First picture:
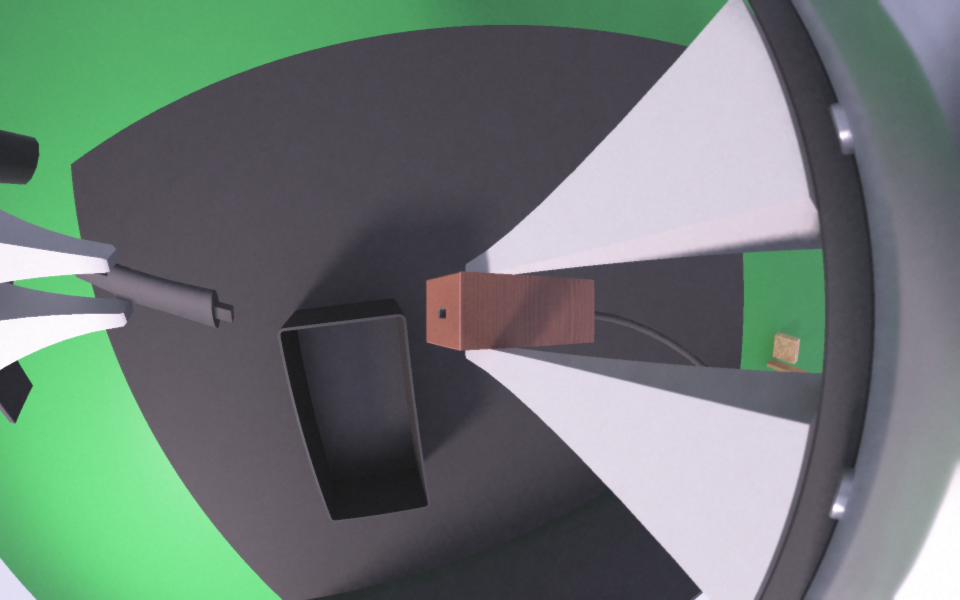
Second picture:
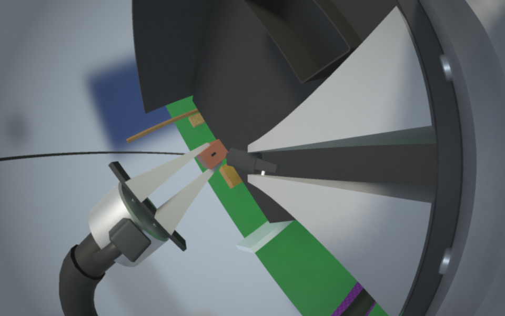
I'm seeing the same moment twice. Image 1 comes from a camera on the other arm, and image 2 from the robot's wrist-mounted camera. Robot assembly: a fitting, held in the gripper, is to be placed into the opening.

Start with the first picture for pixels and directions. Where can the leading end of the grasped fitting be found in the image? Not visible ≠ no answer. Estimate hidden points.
(232, 314)
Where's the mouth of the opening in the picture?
(442, 313)
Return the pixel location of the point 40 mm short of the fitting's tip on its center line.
(113, 280)
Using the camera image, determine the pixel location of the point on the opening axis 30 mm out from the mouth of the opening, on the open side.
(338, 313)
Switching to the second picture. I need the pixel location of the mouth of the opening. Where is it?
(213, 154)
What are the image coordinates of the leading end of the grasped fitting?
(226, 155)
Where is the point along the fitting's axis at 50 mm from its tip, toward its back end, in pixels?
(269, 167)
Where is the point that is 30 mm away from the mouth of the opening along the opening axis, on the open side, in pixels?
(220, 153)
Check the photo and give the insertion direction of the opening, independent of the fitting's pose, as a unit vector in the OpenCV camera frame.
[-0.39, -0.03, 0.92]
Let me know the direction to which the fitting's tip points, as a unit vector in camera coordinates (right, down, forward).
[-0.56, -0.16, 0.81]
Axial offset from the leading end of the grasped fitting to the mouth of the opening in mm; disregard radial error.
58 mm
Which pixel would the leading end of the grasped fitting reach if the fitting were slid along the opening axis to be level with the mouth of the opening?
(211, 156)
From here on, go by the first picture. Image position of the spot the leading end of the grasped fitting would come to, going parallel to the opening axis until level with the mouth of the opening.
(446, 313)
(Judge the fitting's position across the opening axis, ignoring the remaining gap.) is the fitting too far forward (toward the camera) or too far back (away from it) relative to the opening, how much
too far forward, 3 mm
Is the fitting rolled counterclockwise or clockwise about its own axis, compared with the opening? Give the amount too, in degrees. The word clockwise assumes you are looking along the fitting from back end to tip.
counterclockwise, 41 deg
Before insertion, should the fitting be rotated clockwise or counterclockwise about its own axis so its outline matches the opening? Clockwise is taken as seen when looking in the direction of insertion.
clockwise
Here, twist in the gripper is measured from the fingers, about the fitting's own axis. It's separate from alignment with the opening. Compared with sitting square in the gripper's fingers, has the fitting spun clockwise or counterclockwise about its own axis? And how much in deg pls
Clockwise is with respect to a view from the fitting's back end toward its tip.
clockwise, 10 deg
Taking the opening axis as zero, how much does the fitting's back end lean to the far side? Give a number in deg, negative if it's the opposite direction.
4
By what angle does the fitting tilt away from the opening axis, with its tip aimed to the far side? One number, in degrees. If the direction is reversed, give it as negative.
-4
